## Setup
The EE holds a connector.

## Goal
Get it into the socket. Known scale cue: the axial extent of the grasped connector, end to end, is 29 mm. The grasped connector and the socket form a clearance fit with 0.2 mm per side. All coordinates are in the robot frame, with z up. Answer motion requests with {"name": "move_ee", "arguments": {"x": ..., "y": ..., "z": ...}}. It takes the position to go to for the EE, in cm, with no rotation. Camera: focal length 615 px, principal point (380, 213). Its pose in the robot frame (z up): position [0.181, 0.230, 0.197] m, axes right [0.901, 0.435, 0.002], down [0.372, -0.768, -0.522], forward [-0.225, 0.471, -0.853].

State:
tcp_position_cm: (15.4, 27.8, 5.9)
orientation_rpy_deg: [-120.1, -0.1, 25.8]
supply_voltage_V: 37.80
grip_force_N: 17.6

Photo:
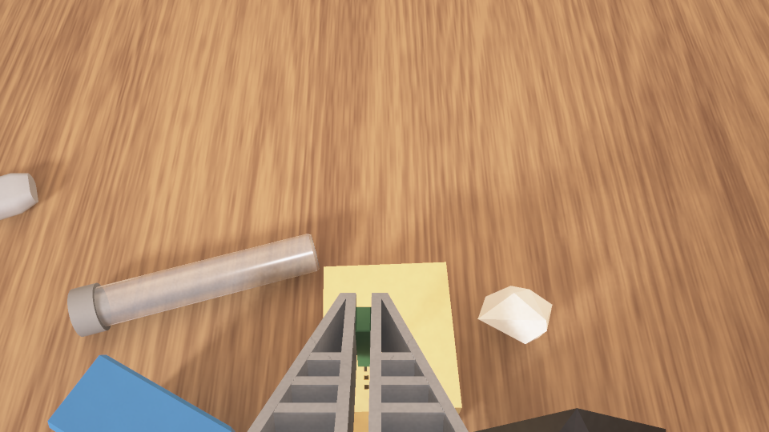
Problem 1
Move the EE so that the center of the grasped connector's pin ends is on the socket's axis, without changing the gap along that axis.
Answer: {"name": "move_ee", "arguments": {"x": 15.5, "y": 27.6, "z": 5.9}}
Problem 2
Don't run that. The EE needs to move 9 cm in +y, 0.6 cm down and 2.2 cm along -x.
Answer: {"name": "move_ee", "arguments": {"x": 13.2, "y": 36.8, "z": 5.3}}
